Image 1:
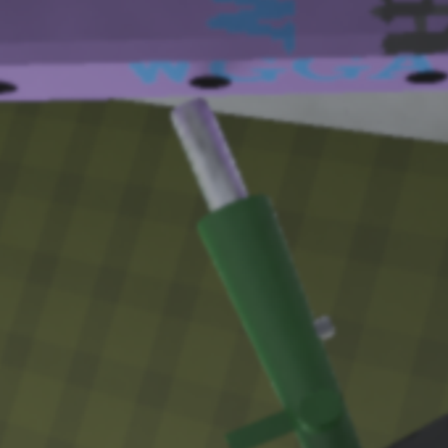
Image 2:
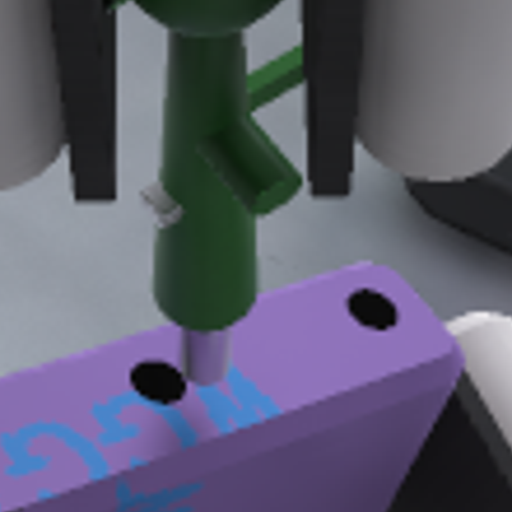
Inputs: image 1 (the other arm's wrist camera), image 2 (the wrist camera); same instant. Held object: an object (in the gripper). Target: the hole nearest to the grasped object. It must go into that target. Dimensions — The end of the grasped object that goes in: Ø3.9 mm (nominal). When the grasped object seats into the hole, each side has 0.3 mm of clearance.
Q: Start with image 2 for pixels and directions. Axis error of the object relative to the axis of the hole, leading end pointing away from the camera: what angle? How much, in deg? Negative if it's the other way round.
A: 19
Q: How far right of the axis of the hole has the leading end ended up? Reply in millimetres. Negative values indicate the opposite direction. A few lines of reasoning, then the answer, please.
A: Leading end at (204, 363), hole at (158, 381)
Gap along the axis ≈ 3.2 mm
Pushed straight in, it lands at (193, 391)
Its miss has a component of 35.6 px right
Scale that way ≈ 13.13 px/mm
Offset = 35.6 / 13.13 = 2.7 mm
So: 2.7
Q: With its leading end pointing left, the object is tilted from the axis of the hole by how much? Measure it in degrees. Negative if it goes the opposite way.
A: -11
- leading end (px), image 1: (188, 107)
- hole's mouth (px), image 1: (210, 82)
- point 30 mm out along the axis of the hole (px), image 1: (212, 379)
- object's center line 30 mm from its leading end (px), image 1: (306, 386)
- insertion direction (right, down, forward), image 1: [-0.01, -0.98, 0.21]
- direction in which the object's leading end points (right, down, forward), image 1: [-0.37, -0.89, 0.27]
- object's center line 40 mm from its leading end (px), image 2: (206, 45)
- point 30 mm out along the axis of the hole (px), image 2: (277, 87)
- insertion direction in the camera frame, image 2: [-0.27, 0.62, 0.73]
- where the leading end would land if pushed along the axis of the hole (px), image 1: (188, 76)
